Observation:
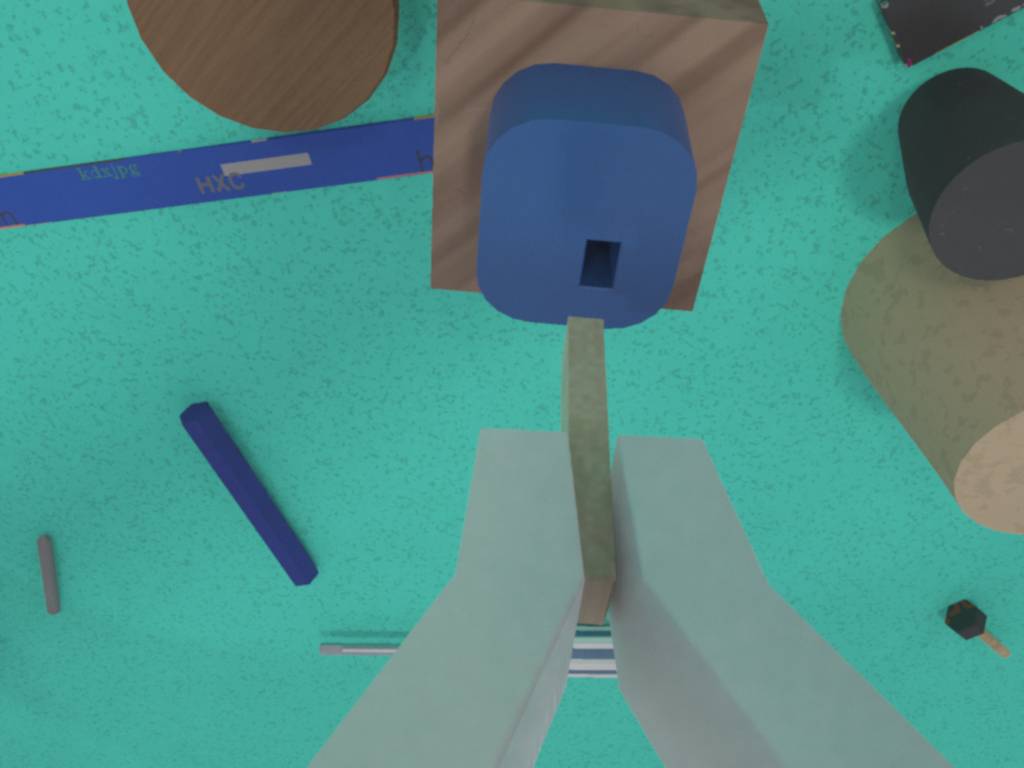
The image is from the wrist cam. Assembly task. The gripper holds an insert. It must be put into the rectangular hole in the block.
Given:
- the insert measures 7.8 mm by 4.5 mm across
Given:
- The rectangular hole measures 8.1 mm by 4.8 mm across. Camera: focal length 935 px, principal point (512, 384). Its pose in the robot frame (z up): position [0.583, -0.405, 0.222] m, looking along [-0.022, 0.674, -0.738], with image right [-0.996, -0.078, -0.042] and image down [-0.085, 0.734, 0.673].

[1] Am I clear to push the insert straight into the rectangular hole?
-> Not yet. Move the insert 2.8 mm right. Then guide it straight in.

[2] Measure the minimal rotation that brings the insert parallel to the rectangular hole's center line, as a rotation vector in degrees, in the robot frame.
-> [0, 0, 0]

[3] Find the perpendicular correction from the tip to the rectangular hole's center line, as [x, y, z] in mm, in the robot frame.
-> [-2.8, -0.6, 0.0]

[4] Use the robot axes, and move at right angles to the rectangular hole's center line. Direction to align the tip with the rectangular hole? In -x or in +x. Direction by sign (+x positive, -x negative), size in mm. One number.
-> -2.8

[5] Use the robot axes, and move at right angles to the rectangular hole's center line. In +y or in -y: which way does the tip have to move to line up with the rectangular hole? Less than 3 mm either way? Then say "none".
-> none

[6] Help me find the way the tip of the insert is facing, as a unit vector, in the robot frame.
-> [0.00, 0.00, -1.00]
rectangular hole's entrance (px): (600, 265)
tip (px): (581, 339)
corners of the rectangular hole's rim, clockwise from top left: (586, 240), (621, 243), (612, 289), (579, 286)
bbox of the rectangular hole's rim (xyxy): [579, 240, 621, 289]
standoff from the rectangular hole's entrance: 16.5 mm
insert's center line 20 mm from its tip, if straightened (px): (584, 450)
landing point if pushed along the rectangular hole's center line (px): (580, 267)
